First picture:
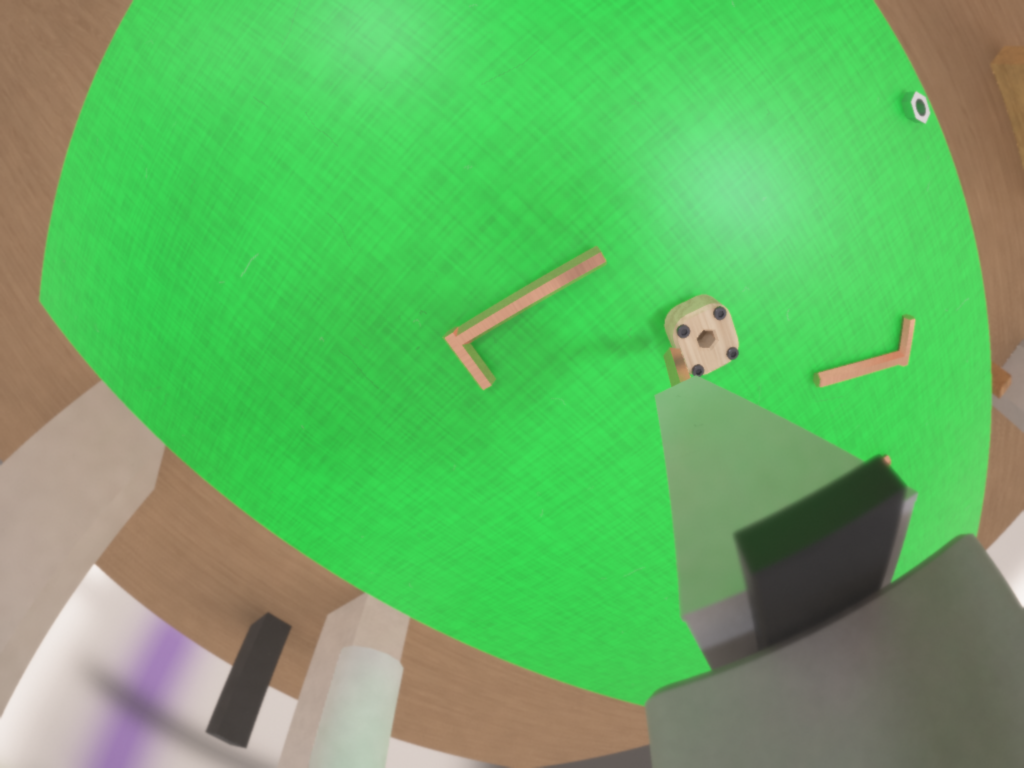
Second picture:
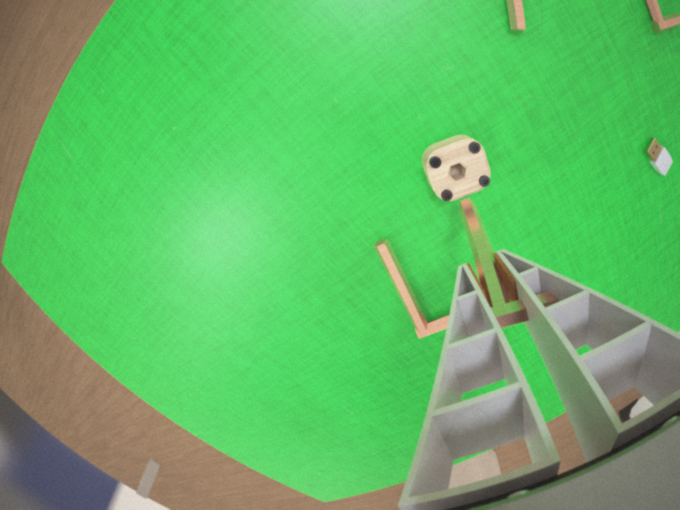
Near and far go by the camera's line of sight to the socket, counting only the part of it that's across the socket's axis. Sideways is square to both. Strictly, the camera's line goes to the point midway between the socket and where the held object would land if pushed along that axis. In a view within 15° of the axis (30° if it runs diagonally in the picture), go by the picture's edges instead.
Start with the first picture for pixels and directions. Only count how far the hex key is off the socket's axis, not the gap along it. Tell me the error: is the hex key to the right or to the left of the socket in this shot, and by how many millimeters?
To the left, 16.9 millimeters
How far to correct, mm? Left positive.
-16.9 mm
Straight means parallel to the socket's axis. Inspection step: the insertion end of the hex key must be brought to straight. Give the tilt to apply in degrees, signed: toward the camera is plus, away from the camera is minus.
10°
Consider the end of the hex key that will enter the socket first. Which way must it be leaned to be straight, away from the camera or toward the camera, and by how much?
Toward the camera, 10°
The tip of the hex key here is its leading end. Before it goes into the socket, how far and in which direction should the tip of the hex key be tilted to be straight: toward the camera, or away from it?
10° toward the camera
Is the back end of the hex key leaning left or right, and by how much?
Left, 6°
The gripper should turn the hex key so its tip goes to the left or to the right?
So the tip goes to the left.
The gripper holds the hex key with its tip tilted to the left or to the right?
The tip is tilted to the right.
